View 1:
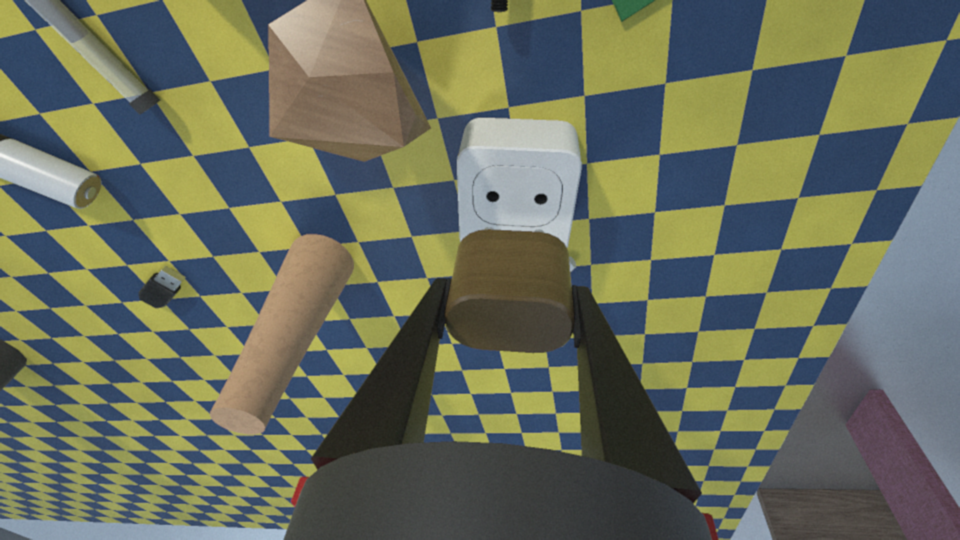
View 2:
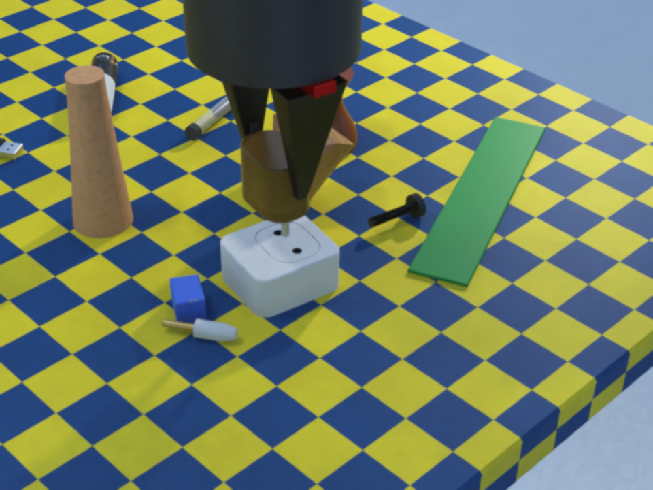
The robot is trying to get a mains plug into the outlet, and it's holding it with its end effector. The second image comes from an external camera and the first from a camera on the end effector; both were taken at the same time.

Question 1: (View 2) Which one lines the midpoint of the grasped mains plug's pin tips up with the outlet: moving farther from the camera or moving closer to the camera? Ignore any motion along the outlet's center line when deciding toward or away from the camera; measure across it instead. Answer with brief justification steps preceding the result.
View 2: tip at (275, 226), outlet at (287, 241)
View 1: tip at (513, 231), outlet at (516, 197)
Let g be the gap along the axis, d the offset away from view 2's camera, and s the offset to the right in view 2
s ≈ -6.1 mm
In view 2 it looks 8.3 mm out along the axis: 0.8 g + 0.6 d = 8.3
In view 1 it looks -0.4 mm across the axis (right is positive): -0.85 d + 0.52 s = -0.4
Solving: g = 12.8 mm, d = -3.3 mm
Answer: farther
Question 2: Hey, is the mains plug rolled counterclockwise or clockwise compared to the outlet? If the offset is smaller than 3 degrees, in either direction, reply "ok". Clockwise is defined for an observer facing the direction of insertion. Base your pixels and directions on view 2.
ok
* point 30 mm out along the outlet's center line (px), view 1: (514, 246)
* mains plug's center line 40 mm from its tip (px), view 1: (509, 308)
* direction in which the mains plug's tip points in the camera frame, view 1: [0.09, -0.68, 0.73]
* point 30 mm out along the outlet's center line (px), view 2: (287, 195)
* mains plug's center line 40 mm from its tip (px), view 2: (274, 162)
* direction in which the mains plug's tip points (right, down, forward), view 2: [-0.01, 0.80, 0.60]
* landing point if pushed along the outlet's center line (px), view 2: (276, 245)
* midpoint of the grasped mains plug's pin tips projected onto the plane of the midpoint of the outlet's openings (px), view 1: (514, 212)
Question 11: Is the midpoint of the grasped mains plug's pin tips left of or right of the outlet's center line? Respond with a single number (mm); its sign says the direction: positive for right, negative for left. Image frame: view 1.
-0.4
